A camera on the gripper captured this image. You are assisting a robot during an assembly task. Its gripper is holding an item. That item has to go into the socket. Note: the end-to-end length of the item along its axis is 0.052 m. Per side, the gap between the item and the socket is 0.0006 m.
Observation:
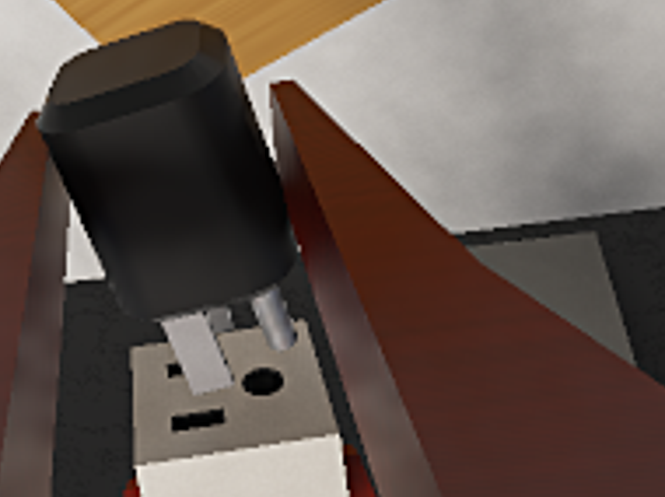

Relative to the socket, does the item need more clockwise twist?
No.
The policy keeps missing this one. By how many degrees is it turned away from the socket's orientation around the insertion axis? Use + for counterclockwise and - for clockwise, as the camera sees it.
-7°
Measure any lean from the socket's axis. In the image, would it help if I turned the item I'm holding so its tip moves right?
No
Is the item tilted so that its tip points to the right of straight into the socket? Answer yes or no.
yes
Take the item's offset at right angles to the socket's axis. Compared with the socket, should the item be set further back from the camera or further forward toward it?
Further back
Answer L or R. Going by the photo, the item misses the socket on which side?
R
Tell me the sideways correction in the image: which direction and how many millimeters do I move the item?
Left, 4.1 mm
